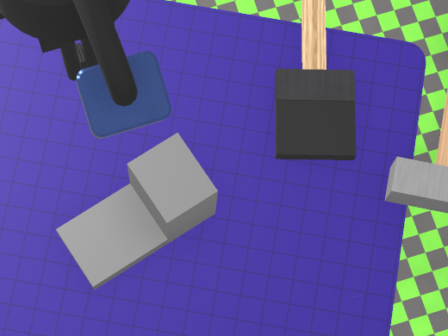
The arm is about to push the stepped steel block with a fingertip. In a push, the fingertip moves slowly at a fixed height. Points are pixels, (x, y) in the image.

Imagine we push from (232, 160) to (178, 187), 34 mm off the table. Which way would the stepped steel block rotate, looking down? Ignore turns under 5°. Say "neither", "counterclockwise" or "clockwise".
neither

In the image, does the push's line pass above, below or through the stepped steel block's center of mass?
Through it

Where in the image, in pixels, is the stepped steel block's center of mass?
(157, 201)

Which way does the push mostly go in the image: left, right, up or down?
left
